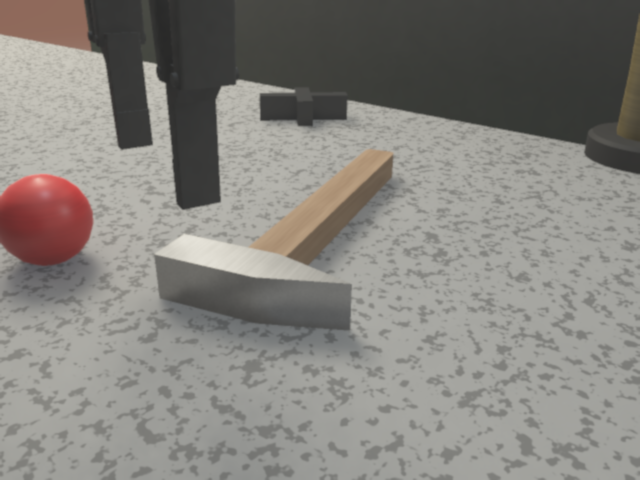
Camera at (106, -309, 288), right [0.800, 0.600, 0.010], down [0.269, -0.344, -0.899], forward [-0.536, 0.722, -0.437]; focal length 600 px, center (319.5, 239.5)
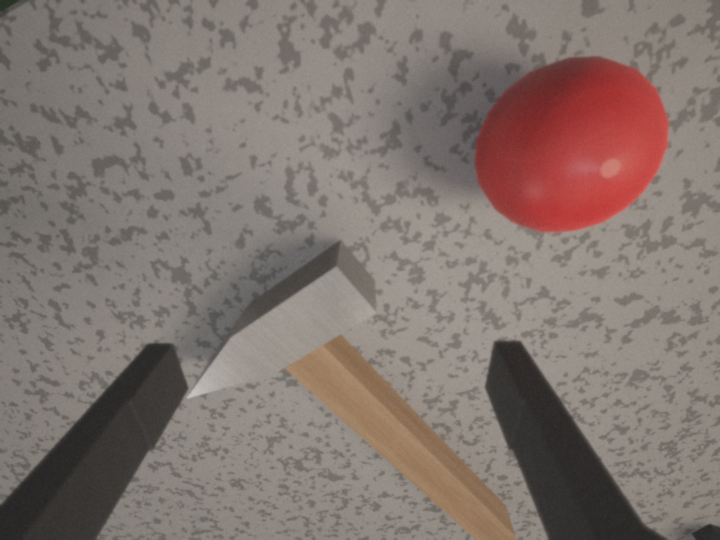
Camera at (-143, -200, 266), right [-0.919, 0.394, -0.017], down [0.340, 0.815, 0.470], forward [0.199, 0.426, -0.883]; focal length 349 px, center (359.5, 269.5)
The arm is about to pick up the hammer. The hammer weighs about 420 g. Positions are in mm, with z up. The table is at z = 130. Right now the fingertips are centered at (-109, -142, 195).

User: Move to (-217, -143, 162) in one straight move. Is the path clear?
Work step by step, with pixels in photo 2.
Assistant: Path of the gripper's tip: (333, 365) to (678, 176)
Height above the table: 65 mm to 32 mm
After 101 mm, a finger hits the ball at (502, 169).
Answer: No.

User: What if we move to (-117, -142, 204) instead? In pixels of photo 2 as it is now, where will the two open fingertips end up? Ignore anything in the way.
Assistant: (188, 386) and (532, 384)

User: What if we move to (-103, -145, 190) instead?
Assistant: (165, 353) and (459, 351)

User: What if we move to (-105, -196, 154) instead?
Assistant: (127, 155) and (393, 149)

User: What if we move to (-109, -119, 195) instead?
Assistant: (227, 418) and (506, 418)

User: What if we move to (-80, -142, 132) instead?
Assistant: (194, 284) and (379, 282)
